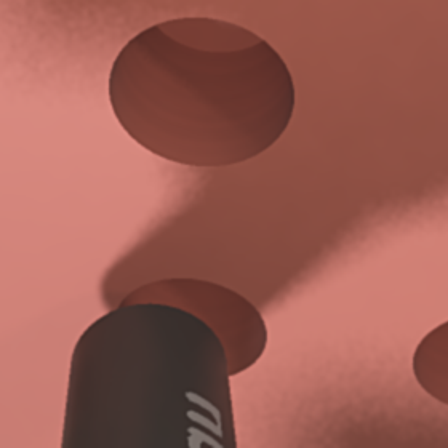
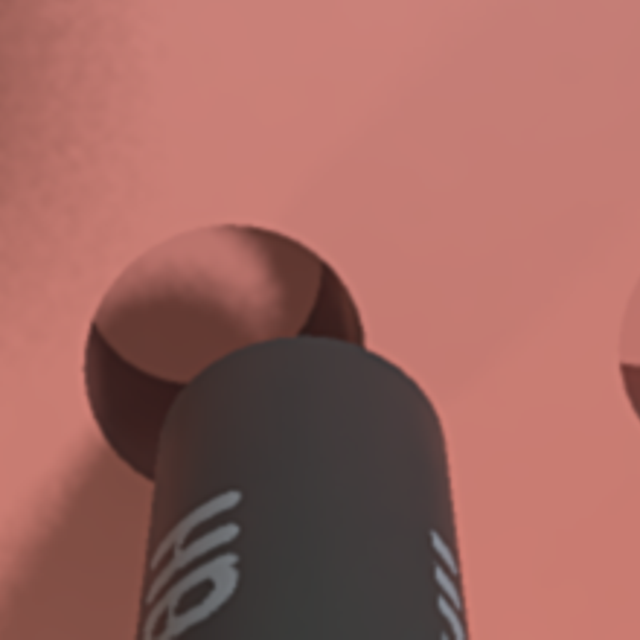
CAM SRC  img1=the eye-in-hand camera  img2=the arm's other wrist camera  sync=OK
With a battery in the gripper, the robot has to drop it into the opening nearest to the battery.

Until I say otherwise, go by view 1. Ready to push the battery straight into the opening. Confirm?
Not yet. Tilt the battery's back end 6 degrees to the left and 15 degrees away from the viewer, pivoting on its tip. Move the battery 4.9 mm to the right and 3.4 mm away from the viewer. Then slide it straight in.

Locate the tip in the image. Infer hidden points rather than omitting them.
(148, 368)

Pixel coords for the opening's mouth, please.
(189, 331)

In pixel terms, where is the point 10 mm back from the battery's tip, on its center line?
(148, 420)

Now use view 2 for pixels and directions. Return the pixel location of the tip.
(302, 456)

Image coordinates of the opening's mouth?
(226, 362)

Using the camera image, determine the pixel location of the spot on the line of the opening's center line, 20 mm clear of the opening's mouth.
(252, 466)

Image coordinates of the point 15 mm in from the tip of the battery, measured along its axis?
(302, 600)

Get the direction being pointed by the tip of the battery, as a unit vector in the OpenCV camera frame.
[0.00, -0.36, 0.93]

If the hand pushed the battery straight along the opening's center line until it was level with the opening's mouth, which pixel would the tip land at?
(286, 406)

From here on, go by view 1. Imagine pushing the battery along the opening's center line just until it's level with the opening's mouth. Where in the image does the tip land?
(157, 310)

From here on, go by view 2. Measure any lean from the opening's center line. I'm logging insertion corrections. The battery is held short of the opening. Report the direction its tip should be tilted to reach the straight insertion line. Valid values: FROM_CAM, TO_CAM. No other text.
FROM_CAM

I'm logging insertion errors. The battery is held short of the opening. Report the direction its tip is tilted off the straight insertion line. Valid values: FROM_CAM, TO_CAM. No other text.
TO_CAM
